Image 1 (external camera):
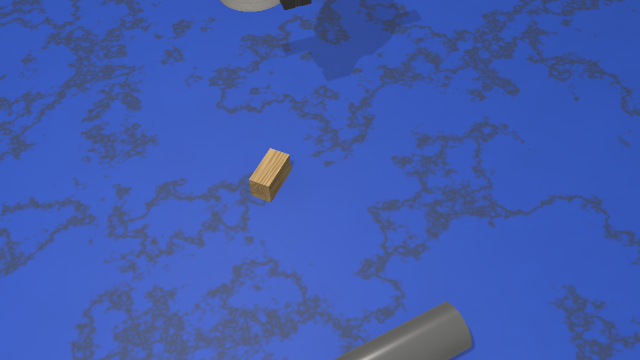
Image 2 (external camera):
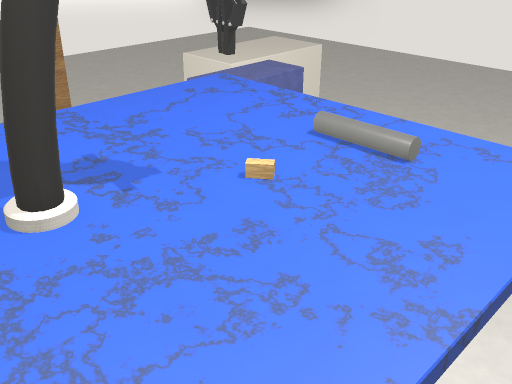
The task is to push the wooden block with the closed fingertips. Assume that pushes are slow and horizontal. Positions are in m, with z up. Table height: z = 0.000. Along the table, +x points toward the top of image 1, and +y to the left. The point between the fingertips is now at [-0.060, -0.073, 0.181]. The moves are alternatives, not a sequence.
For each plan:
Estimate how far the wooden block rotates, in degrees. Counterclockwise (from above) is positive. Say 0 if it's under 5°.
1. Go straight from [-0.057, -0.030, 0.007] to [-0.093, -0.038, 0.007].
-13
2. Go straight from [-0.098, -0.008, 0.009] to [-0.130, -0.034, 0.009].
46
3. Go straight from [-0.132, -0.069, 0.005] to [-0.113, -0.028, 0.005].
-51
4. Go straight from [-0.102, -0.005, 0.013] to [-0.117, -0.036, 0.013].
51
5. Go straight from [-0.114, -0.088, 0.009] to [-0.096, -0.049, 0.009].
34
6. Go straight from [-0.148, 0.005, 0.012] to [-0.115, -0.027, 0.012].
0
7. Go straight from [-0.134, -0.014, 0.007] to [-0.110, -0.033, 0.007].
0
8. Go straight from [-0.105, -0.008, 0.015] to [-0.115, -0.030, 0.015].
39
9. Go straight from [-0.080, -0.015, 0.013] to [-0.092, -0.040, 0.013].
-38
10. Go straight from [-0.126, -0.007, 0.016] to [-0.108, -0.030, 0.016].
0
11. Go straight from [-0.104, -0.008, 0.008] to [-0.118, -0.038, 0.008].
57
